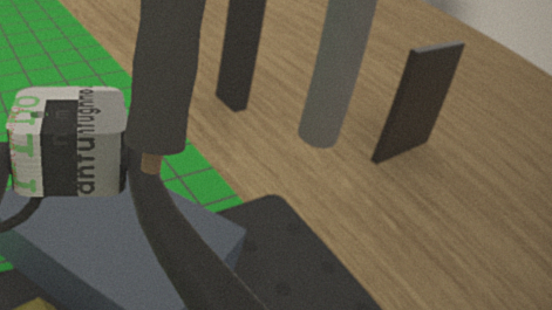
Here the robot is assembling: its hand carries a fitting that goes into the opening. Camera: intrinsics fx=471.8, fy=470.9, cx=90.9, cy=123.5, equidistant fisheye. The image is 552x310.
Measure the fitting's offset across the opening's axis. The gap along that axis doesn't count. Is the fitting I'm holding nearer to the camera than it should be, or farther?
It's nearer than it should be.
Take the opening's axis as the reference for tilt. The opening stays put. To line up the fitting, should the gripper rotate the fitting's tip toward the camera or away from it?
Rotate the tip 7° away from the camera.
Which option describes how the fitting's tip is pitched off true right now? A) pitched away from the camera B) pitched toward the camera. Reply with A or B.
B
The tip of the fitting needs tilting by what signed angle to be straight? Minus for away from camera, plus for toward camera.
-7°
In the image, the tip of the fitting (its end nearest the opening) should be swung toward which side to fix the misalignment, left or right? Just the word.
right
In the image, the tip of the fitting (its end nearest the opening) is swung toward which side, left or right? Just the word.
left
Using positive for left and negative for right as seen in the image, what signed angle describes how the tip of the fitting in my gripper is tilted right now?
5°
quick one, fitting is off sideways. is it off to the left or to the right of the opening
to the right
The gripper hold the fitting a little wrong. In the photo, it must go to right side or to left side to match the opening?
Left side
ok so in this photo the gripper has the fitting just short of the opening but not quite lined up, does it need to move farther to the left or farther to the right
farther to the left
